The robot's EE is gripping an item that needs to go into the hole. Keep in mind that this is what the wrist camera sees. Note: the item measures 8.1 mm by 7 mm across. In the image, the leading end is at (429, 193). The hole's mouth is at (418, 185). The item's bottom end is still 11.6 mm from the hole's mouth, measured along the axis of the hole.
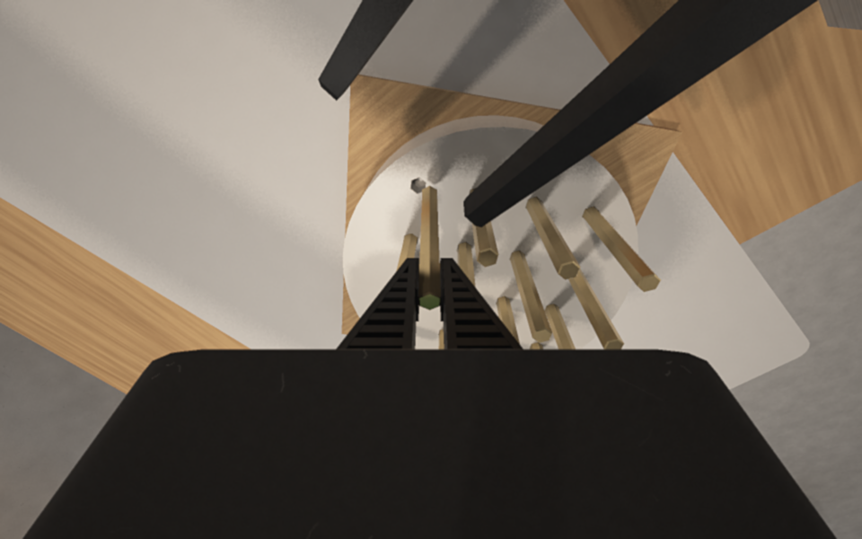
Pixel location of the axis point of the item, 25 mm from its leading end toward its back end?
(429, 220)

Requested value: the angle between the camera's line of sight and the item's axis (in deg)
27

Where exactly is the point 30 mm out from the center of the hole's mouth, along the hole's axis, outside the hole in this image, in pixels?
(413, 208)

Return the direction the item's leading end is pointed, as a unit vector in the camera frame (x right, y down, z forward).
[0.00, -0.63, 0.78]

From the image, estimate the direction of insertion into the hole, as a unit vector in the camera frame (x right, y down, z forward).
[0.05, -0.52, 0.85]

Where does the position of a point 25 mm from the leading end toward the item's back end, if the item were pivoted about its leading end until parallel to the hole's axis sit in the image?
(426, 213)

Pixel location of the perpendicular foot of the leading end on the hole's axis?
(416, 193)

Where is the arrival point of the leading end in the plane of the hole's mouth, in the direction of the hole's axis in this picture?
(430, 185)

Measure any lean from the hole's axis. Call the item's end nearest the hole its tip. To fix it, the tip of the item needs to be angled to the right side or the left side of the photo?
It needs to be angled to the right side.

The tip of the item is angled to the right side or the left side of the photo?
It is angled to the left side.

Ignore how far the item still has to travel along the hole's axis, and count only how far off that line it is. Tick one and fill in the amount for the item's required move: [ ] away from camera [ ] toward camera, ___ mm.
Away from camera, 2 mm

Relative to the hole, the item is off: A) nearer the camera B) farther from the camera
A

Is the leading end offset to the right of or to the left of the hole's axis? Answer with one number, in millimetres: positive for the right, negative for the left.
6

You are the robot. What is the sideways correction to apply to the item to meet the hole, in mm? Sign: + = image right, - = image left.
-6 mm

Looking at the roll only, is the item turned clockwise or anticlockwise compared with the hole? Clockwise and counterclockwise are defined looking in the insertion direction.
Anticlockwise

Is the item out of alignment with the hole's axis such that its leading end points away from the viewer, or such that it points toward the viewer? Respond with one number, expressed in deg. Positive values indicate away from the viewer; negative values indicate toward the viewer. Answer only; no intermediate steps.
-7

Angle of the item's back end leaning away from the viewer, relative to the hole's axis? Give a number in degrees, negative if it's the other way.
7
